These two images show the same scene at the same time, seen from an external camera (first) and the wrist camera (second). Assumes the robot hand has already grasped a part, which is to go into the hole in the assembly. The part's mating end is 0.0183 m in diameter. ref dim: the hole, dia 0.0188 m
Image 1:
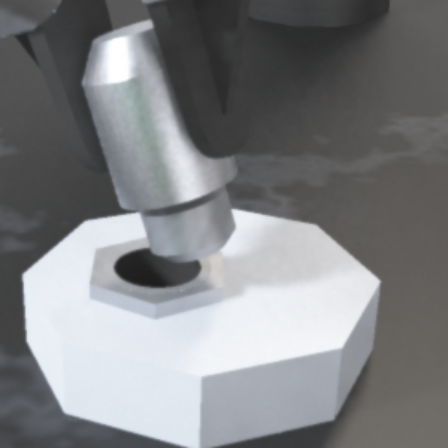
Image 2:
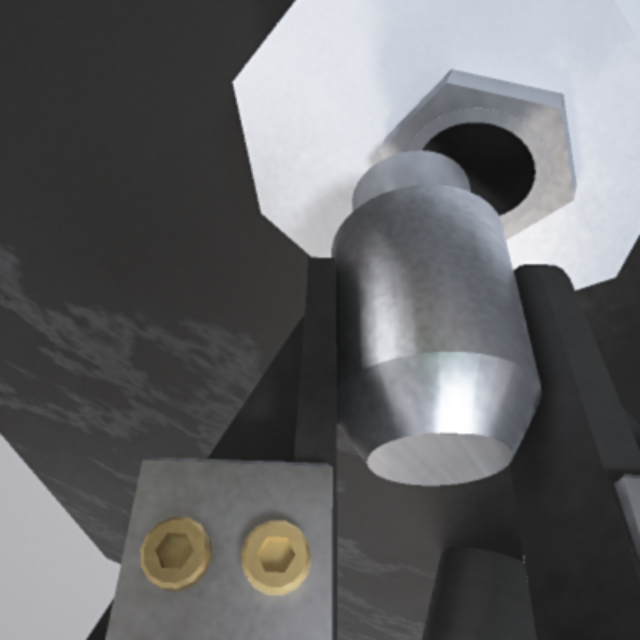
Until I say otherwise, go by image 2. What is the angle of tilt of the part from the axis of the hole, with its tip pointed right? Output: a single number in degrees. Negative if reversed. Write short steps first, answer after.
Tip at (408,188)
30 mm back along its center line: (425,341)
If it were straight, that would be at (351,332)
The difference has a component of 72.7 px right
At about 7.59 px/mm, that's 72.7 / 7.59 = 9.6 mm
Its tail end leans asin(9.6 / 30) = 19° that way, so its tip points left
Final answer: -19
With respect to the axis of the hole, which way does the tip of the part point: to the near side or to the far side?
Far side
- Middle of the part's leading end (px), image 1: (196,249)
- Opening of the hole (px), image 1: (157,267)
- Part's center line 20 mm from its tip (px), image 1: (170,159)
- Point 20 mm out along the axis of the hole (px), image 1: (158,180)
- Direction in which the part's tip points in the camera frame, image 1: [0.29, 0.89, 0.34]
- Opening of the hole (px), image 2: (473,174)
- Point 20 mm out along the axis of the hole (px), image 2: (446,261)
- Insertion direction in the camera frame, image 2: [0.36, -0.79, 0.49]
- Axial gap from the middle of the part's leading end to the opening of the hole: 6.4 mm
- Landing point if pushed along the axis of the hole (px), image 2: (418,163)
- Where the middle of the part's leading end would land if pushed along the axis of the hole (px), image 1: (196,276)
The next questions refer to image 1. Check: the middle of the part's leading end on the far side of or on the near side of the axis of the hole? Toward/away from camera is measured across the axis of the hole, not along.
Near side
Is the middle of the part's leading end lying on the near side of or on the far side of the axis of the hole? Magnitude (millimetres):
Near side, 4.1 mm
